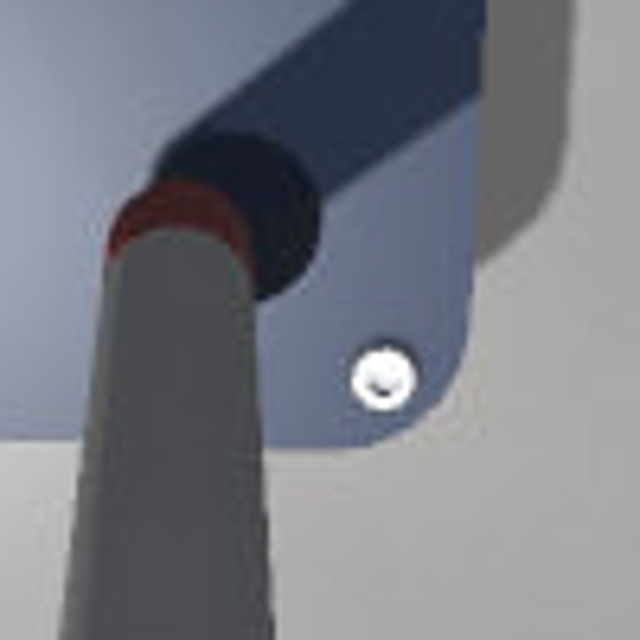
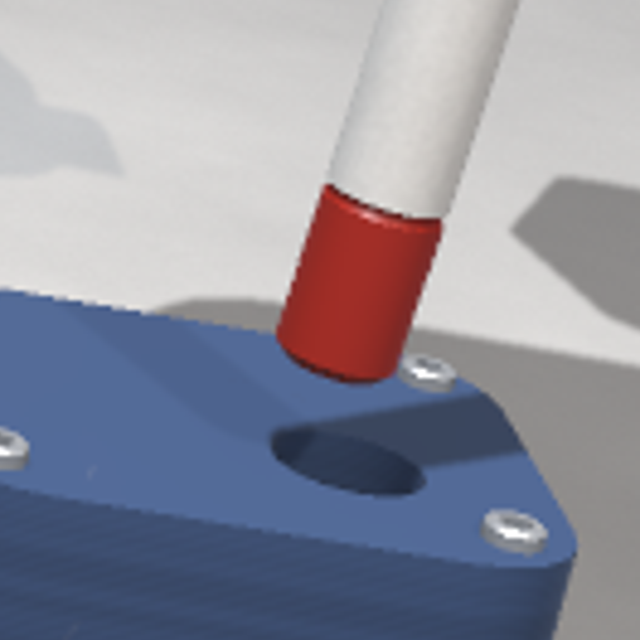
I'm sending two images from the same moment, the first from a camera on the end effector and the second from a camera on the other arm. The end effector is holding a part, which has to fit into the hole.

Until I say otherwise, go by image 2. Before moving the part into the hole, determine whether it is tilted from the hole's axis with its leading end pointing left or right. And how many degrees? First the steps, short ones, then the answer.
Leading end at (331, 364)
20 mm back along its center line: (416, 105)
If it were straight, that would be at (395, 101)
The difference has a component of 21.6 px right
At about 14.39 px/mm, that's 21.6 / 14.39 = 1.5 mm
Its back end leans asin(1.5 / 20) = 4° that way, so its leading end points left
Answer: Left, 4°
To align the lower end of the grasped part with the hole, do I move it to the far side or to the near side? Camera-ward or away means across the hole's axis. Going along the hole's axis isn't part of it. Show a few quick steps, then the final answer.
Image 2: leading end at (331, 364), hole at (347, 463)
Image 1: leading end at (178, 247), hole at (233, 220)
Let g be the gap along the axis, d the offset away from image 2's camera, and s the offset to the right in image 2
s ≈ -2.8 mm
In image 2 it looks 6.5 mm out along the axis: 0.94 g + 0.34 d = 6.5
In image 1 it looks 2.6 mm out along the axis: 0.23 g - 0.97 d - 0.01 s = 2.6
Solving: g = 7.3 mm, d = -0.9 mm
Answer: Far side
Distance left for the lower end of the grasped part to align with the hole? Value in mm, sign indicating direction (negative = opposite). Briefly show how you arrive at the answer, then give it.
Leading end at (331, 364), hole at (347, 463)
Gap along the axis ≈ 7.3 mm
Pushed straight in, it lands at (308, 457)
Its miss has a component of 39.6 px left
Scale that way ≈ 13.97 px/mm
Offset = 39.6 / 13.97 = 2.8 mm
Answer: -2.8
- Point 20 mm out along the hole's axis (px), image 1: (210, 297)
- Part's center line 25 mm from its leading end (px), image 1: (175, 356)
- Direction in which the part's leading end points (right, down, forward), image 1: [0.02, -0.36, 0.93]
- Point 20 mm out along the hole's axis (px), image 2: (412, 204)
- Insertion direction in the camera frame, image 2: [-0.19, 0.94, 0.28]
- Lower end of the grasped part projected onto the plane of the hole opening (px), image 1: (188, 221)
